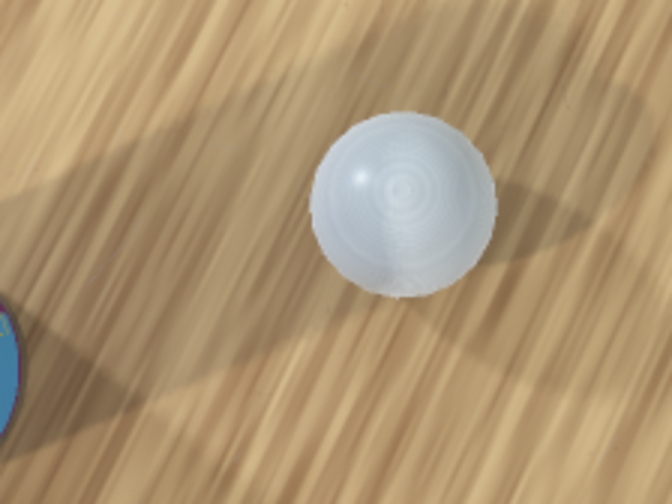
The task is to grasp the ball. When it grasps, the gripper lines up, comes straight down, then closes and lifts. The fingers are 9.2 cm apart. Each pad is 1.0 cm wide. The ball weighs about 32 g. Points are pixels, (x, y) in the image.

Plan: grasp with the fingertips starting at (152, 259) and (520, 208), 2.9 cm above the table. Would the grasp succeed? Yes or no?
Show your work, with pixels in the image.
Way in: clear.
The fingers overlap it by 1.8 cm from their tips.
Width at the pads: 4.5 cm
Once gripped, the pads press on it about 10° from head-on.
Weight: about 32 g
Center of mass: (403, 205), 0.6 cm horizontally from the middle of where it's gripped
The pads can hold that.
Answer: Yes
